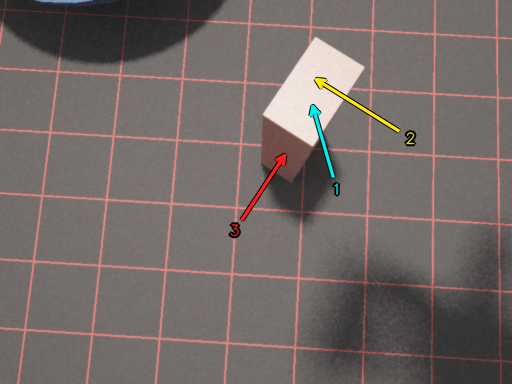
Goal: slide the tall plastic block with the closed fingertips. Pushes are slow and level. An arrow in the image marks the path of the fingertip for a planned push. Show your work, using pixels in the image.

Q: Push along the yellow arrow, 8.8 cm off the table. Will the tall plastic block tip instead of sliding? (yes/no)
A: Center of mass: (300, 126)
Path: (398, 130) to (316, 79)
The push is 8.8 cm up, and the edge of the base is 1.3 cm past the center of mass.
Tipping takes table friction over about 0.1, and most tables have more.
Answer: yes
